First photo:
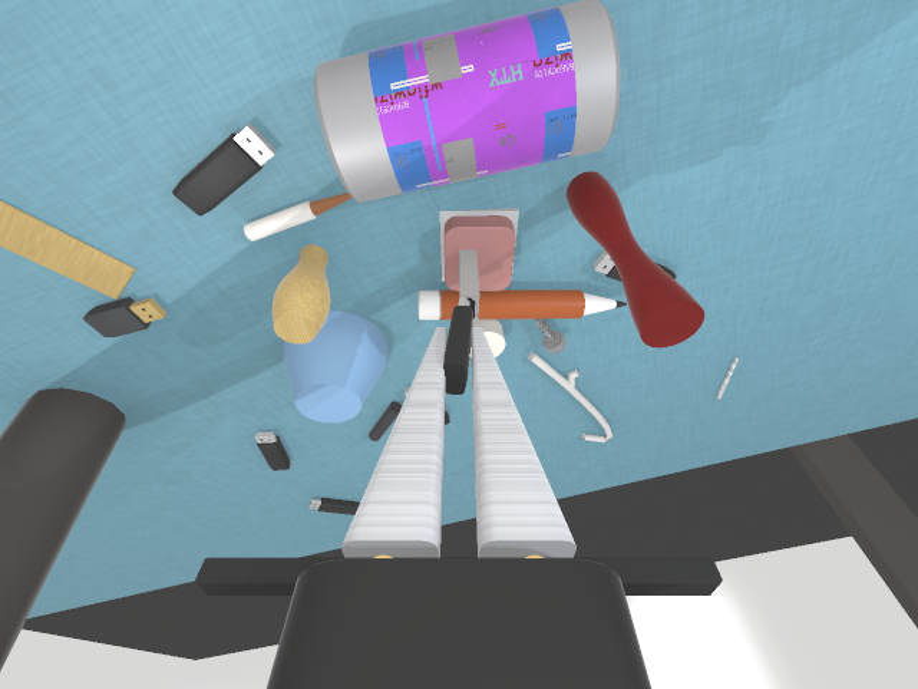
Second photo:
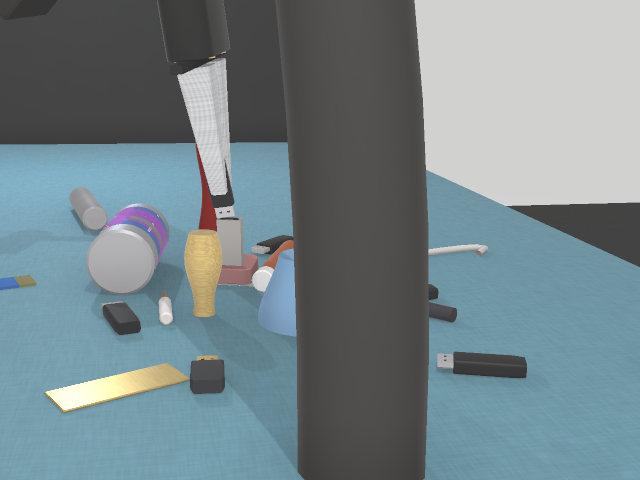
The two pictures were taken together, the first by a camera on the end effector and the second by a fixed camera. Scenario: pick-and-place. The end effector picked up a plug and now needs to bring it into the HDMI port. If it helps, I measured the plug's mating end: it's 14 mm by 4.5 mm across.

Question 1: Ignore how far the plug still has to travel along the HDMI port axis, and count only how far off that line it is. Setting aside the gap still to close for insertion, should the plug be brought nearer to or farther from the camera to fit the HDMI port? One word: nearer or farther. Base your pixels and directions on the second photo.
farther
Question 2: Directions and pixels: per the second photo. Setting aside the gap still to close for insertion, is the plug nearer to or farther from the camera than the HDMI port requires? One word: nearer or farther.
nearer
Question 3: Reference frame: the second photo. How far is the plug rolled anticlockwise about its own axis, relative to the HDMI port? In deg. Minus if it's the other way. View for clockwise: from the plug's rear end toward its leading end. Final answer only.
0
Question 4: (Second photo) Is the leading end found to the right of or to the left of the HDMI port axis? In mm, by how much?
Left, 2.4 mm
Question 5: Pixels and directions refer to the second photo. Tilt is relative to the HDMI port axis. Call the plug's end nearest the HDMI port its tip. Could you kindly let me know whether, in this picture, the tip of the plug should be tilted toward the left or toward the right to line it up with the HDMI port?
The tip should be tilted toward the left.
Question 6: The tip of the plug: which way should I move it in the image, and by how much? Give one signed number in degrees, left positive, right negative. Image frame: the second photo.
11°
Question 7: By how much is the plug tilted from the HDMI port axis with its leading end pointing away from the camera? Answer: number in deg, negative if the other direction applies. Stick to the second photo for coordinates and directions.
+3
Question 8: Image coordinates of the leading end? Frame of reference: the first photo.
[464, 310]
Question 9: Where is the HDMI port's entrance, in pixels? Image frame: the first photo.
[469, 310]
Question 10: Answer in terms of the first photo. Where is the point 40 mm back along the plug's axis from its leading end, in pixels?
[456, 364]
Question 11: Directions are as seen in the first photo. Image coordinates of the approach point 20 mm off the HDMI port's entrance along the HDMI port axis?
[470, 340]
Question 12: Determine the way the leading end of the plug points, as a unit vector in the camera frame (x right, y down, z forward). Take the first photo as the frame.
[0.09, -0.58, 0.81]
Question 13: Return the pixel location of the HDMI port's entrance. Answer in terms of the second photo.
[229, 218]
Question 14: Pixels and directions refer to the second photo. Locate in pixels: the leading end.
[226, 216]
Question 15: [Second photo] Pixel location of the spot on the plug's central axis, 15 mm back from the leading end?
[222, 197]
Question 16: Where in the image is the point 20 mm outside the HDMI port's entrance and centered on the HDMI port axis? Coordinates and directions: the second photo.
[229, 193]
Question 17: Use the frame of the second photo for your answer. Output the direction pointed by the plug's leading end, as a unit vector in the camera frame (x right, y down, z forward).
[0.17, 0.91, 0.38]
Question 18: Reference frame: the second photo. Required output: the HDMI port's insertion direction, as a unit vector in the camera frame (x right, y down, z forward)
[-0.01, 0.95, 0.31]
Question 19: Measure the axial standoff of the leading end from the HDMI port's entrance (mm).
2.5 mm
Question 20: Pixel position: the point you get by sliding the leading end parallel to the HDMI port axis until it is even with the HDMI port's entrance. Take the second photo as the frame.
[226, 219]
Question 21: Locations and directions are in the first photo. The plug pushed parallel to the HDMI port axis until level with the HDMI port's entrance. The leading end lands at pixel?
[464, 306]
